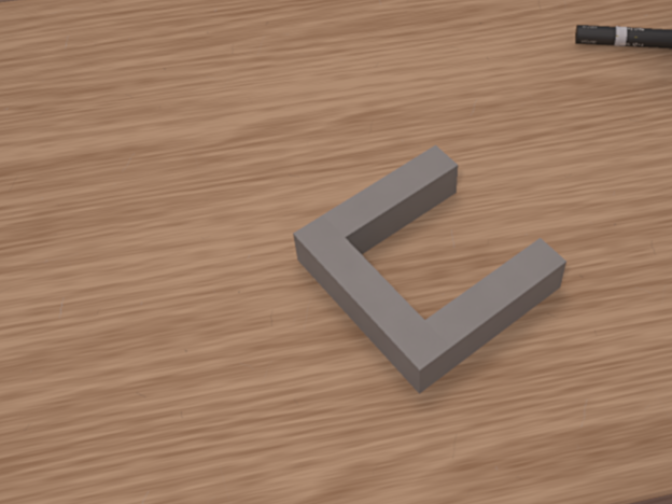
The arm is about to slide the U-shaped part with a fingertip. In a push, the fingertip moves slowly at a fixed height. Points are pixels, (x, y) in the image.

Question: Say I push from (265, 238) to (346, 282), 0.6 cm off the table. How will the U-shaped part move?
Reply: It slides, and turns counterclockwise by about 10° (seen from above).
